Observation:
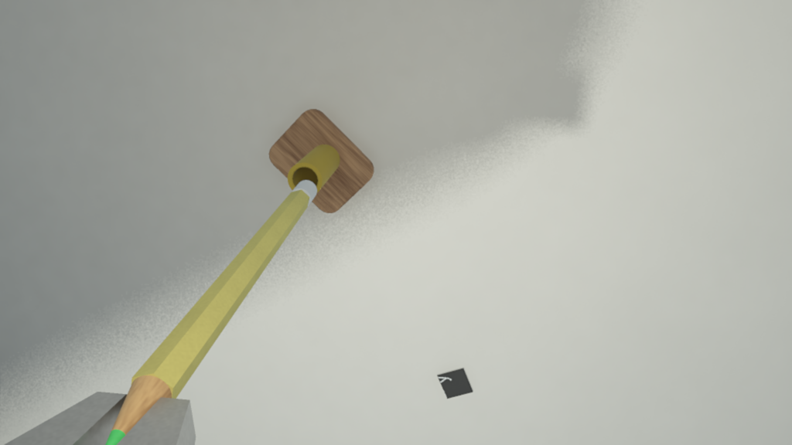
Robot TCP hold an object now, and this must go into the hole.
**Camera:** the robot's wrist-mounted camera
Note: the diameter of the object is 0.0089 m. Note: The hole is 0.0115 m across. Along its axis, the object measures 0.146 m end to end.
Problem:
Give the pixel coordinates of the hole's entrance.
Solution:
(304, 180)
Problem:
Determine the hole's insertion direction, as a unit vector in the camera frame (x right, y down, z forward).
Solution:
[0.09, -0.34, 0.93]
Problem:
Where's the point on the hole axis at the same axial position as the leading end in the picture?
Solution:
(301, 183)
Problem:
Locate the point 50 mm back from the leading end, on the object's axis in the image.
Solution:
(275, 231)
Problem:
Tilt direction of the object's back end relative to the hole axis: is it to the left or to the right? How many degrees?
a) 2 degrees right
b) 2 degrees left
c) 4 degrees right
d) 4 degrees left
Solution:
a
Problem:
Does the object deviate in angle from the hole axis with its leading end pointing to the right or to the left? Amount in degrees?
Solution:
Left, 2 degrees
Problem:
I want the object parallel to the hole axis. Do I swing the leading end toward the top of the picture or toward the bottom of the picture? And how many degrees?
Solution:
0 degrees
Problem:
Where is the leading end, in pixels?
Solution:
(307, 189)
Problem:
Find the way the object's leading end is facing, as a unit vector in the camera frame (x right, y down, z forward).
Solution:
[0.05, -0.35, 0.94]
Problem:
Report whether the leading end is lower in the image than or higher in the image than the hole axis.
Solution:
Lower
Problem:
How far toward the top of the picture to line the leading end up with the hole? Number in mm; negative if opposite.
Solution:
2.7
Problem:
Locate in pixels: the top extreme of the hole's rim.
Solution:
(304, 167)
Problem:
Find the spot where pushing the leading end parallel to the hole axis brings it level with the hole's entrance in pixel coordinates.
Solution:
(310, 185)
